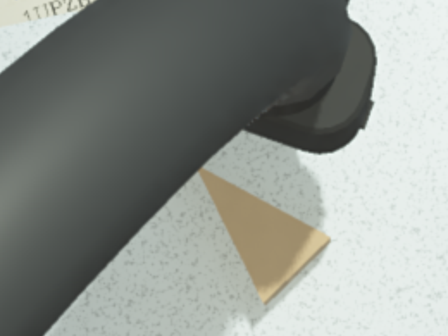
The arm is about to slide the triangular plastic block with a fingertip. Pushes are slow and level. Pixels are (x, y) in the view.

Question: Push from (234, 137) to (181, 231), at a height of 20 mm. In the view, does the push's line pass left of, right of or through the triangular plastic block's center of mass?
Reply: Left of it

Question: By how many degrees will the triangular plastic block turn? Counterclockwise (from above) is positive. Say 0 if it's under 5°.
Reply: 43
